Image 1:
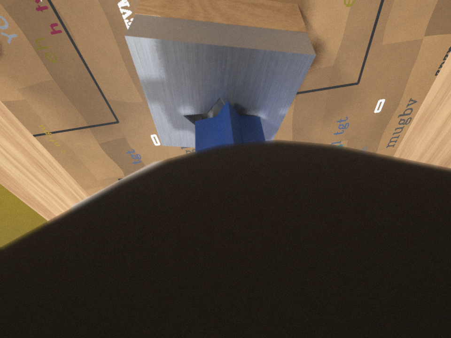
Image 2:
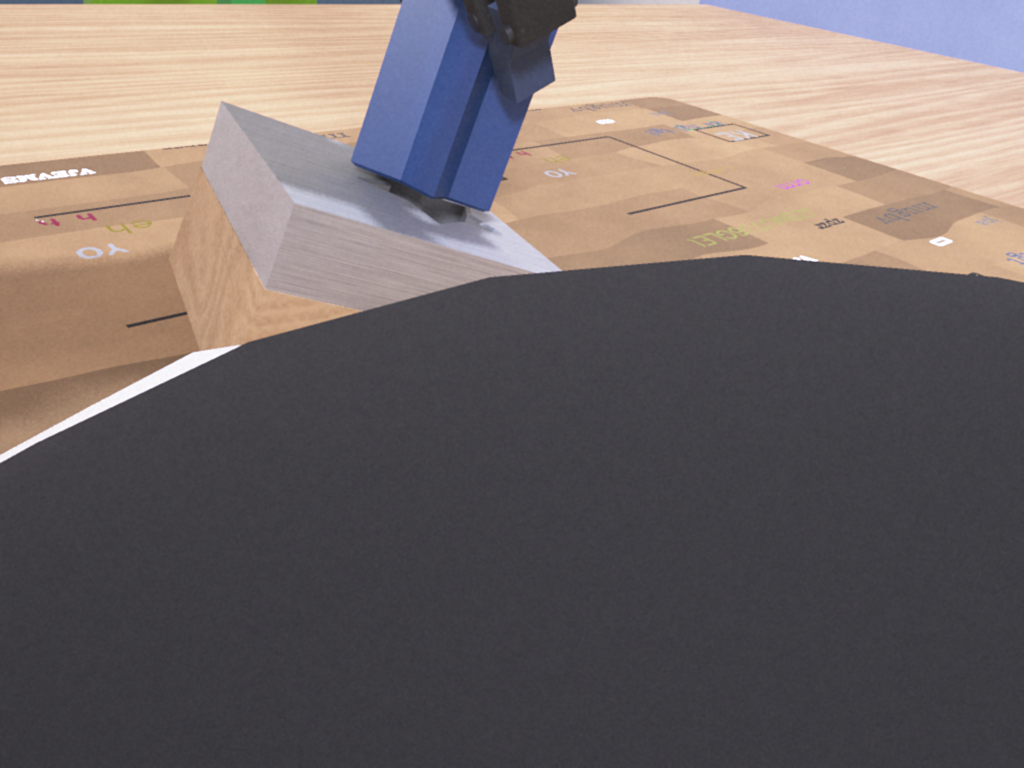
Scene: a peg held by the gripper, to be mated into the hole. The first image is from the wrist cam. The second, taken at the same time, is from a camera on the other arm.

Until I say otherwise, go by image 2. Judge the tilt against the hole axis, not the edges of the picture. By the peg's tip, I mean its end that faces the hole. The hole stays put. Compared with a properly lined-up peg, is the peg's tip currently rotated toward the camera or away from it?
The tip is rotated 5° toward the camera.

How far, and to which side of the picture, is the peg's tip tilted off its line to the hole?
2° to the right

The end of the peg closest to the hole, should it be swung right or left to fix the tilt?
It should be swung left.

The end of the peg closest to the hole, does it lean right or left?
It leans right.

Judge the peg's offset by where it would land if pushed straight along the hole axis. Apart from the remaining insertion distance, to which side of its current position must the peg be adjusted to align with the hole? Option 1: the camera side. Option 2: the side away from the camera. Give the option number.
1

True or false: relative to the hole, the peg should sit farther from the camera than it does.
False

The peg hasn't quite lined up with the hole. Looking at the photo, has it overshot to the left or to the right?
It has overshot to the left.

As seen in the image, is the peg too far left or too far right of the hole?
Too far left
